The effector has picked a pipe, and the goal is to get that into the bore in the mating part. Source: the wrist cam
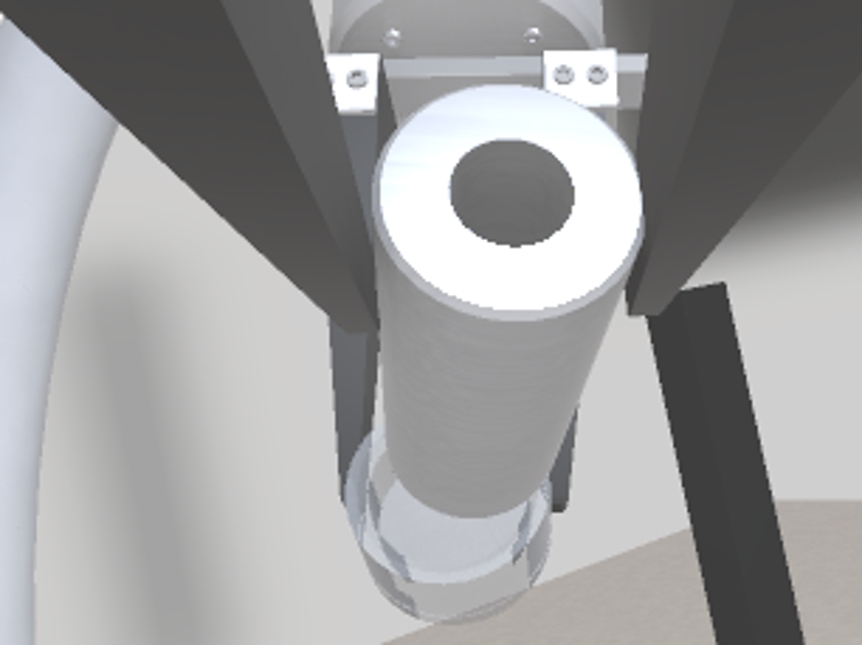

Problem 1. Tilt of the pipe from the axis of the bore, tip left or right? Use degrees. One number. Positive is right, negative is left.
-5
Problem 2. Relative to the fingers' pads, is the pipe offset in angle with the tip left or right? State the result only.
Left
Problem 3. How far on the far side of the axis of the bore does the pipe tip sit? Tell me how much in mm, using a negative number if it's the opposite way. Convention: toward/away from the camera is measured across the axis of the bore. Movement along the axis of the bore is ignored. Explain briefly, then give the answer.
Tip at (472, 433), bore at (447, 484)
Gap along the axis ≈ 26.7 mm
Pushed straight in, it lands at (482, 499)
Its miss has a component of 21.6 px towards the camera
Scale that way ≈ 4.79 px/mm
Offset = 21.6 / 4.79 = 4.5 mm
So: -4.5
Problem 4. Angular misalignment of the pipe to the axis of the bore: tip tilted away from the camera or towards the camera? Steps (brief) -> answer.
Tip at (472, 433)
50 mm back along its center line: (493, 307)
If it were straight, that would be at (445, 255)
The difference has a component of 55.3 px towards the camera
At about 6.16 px/mm, that's 55.3 / 6.16 = 9.0 mm
Its rear end leans asin(9.0 / 50) = 10° that way, so its tip points away from the camera
So: Away
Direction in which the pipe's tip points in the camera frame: [-0.13, 0.44, 0.89]
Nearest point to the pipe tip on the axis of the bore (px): (433, 417)
